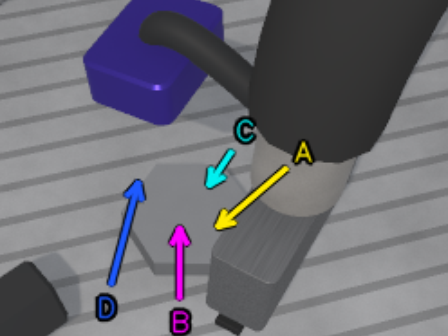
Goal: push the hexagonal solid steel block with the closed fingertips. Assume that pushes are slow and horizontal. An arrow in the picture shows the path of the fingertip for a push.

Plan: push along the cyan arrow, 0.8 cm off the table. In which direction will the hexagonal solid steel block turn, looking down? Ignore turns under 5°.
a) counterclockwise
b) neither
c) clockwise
b
